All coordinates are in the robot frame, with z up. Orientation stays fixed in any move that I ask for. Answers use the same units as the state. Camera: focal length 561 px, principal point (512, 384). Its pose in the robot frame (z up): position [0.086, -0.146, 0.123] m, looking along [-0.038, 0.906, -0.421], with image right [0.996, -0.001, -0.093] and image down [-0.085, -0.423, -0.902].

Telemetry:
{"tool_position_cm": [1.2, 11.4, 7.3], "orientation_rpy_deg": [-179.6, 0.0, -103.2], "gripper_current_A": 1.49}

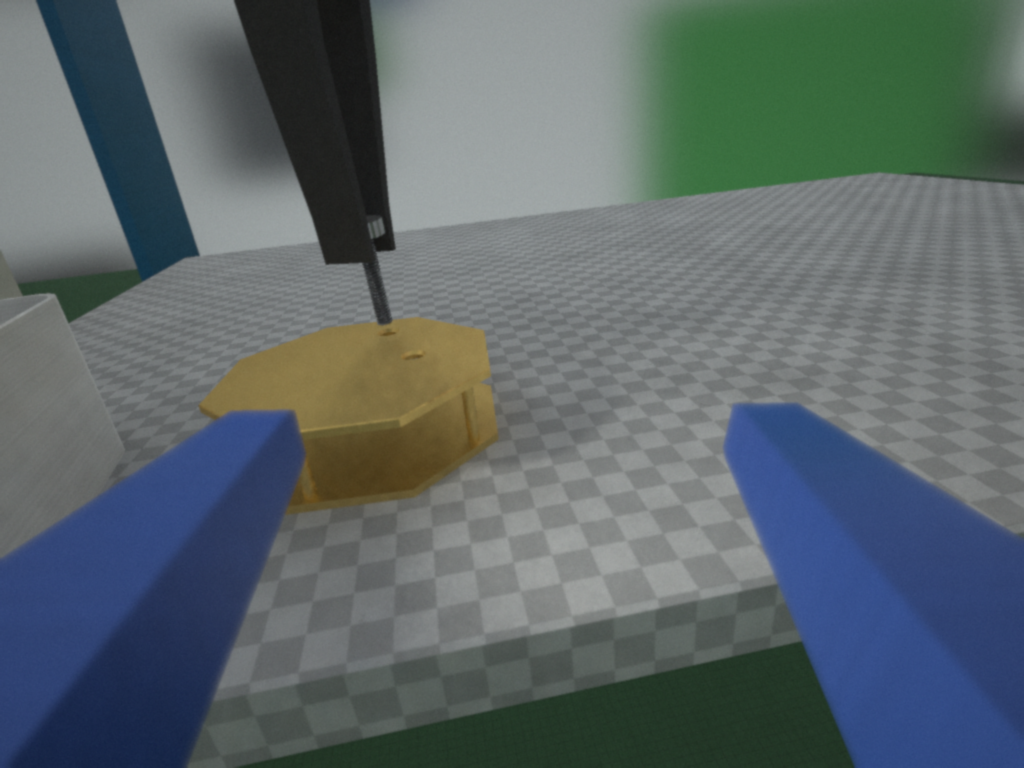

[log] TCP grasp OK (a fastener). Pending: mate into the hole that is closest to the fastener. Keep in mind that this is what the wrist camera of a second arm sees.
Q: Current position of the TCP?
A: [1.2, 11.4, 7.3]

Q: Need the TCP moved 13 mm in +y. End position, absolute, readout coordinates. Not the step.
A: [1.2, 12.7, 7.3]
